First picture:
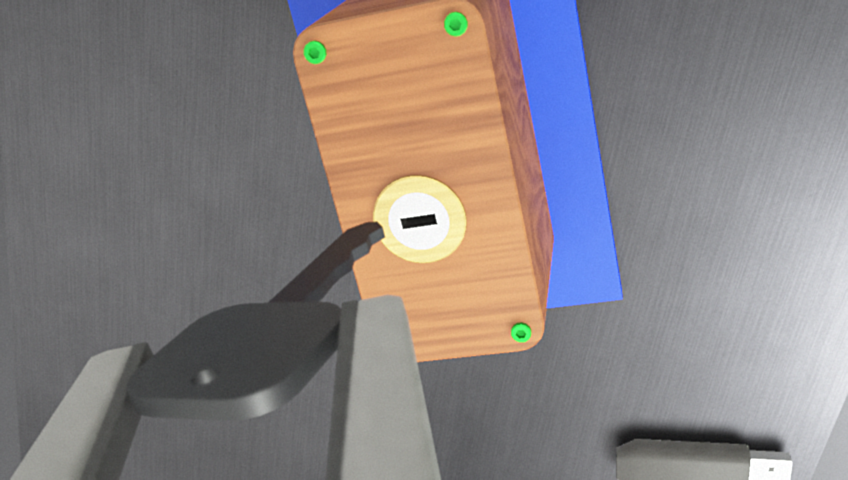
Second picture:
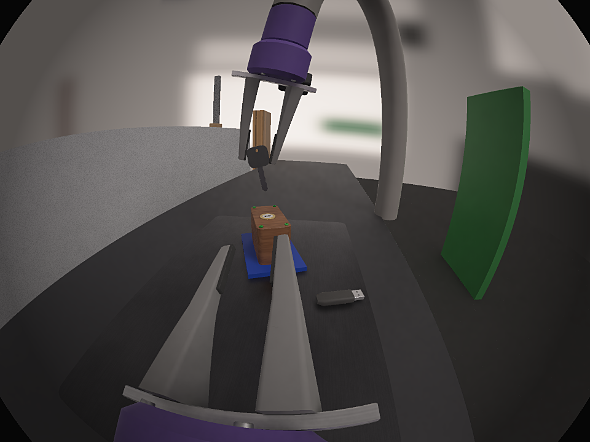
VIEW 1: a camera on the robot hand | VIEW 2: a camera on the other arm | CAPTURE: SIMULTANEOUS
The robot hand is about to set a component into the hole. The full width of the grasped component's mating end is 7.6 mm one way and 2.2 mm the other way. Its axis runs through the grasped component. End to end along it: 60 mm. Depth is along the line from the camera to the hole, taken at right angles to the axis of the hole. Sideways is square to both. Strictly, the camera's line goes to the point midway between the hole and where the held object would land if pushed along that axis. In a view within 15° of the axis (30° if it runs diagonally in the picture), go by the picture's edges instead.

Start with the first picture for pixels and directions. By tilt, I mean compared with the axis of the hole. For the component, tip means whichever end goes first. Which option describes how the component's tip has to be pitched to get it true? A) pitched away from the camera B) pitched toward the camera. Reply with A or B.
A

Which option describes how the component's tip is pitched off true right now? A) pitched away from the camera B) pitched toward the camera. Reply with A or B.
B

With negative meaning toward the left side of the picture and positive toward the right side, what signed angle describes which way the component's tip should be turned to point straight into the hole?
-9.9°

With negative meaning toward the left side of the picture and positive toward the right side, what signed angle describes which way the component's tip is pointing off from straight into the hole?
+9.9°

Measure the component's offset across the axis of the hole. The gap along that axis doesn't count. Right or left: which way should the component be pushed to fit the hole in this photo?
It should be pushed to the right.

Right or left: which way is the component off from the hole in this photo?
It's off to the left.

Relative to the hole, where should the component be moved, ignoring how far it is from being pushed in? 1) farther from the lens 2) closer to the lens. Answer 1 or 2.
1
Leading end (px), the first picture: [373, 226]
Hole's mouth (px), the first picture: [418, 221]
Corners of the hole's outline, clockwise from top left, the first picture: [399, 218], [435, 212], [438, 224], [402, 229]
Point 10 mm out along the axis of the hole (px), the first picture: [410, 239]
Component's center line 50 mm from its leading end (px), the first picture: [226, 369]
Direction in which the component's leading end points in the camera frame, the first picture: [0.37, -0.42, 0.83]
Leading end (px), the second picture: [265, 190]
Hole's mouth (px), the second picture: [267, 216]
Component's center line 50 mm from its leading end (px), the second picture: [257, 153]
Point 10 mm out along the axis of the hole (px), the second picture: [267, 208]
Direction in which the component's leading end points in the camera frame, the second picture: [0.17, 0.90, 0.41]
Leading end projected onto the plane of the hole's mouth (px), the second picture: [266, 212]
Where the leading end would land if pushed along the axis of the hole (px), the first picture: [405, 170]
